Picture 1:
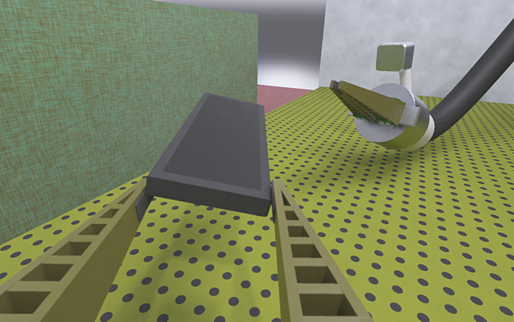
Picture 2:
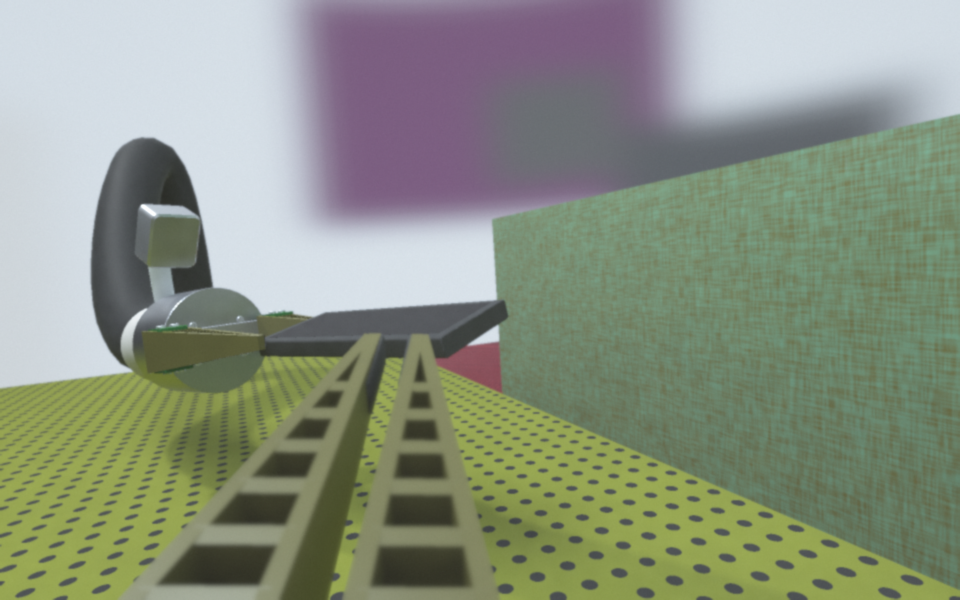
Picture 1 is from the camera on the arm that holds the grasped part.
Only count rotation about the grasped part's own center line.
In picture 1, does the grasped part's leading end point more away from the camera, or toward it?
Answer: away
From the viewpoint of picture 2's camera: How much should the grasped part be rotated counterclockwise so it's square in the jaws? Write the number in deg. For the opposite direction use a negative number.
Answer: -12
